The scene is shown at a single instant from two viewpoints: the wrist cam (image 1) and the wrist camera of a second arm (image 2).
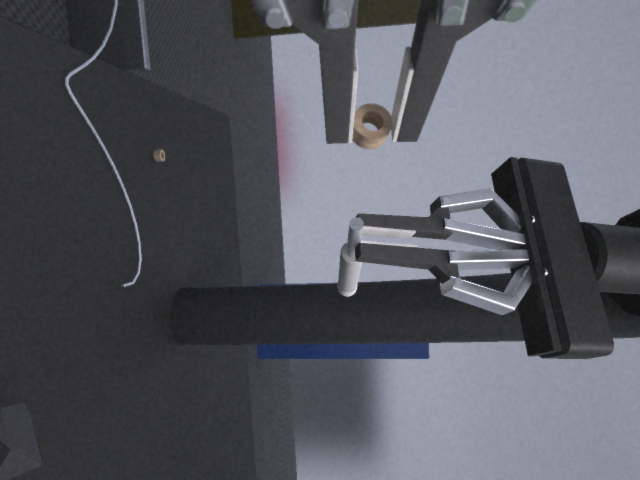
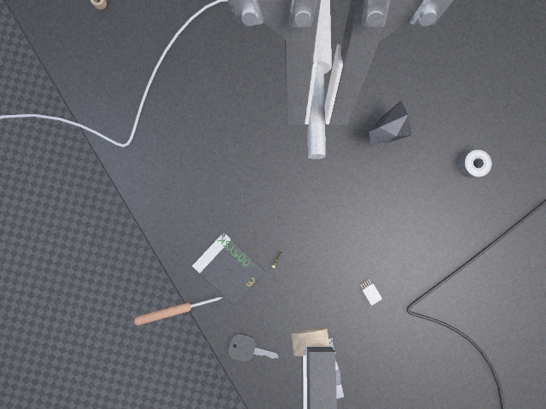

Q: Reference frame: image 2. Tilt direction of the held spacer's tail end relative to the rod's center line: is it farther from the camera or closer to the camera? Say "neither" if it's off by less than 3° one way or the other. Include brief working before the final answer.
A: If it were straight, the held spacer would be seen about 100° from end-on
It's seen about 94° from end-on
Its tail end leans 100 - 94 = 6° closer to the camera, so its leading end points farther from the camera
So: Closer
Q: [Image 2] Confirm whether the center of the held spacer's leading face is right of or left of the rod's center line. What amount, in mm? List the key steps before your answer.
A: Leading end at x=308, y=330, rod at x=316, y=156
Gap along the axis ≈ 71.0 mm
Pushed straight on, it lands at x=306, y=156
Its miss has a component of 10.3 px left
Scale that way ≈ 2.37 px/mm
Offset = 10.3 / 2.37 = 4.3 mm
So: Left, 4.3 mm
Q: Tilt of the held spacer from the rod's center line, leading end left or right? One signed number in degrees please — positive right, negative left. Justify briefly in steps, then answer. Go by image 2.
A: Leading end at x=308, y=330
10 mm back along its center line: x=313, y=357
If it were straight, that would be at x=309, y=357
The difference has a component of 3.8 px right
At about 2.58 px/mm, that's 3.8 / 2.58 = 1.5 mm
Its tail end leans asin(1.5 / 10) = 9° that way, so its leading end points left
So: -9
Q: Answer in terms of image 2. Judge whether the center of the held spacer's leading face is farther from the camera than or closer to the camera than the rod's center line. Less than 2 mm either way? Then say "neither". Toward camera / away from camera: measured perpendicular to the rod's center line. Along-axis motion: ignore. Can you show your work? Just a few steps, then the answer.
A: Image 2: leading end at x=308, y=330, rod at x=316, y=156
Image 1: leading end at x=368, y=132, rod at x=356, y=223
Let g be the gap along the axis, d the offset away from image 2's camera, and s the offset to the right in image 2
s ≈ -4.4 mm
In image 2 it looks 68.1 mm out along the axis: 0.96 g + 0.27 d = 68.1
In image 1 it looks -0.8 mm across the axis (right is positive): -0.96 d + 0.29 s = -0.8
Solving: g = 71.1 mm, d = -0.5 mm
So: neither
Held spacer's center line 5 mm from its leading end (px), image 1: x=370, y=125
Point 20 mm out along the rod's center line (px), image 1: x=359, y=206
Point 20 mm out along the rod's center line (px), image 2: x=317, y=203
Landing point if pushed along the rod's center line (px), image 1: x=356, y=216
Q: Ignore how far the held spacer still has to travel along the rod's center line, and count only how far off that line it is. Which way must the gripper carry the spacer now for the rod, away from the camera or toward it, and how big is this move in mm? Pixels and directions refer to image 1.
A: Toward the camera, 4.3 mm.
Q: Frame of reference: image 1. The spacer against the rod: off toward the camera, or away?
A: away
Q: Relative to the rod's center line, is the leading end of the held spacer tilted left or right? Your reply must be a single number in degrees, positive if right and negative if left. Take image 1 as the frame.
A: -8
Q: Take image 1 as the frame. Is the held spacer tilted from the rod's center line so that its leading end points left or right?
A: Left
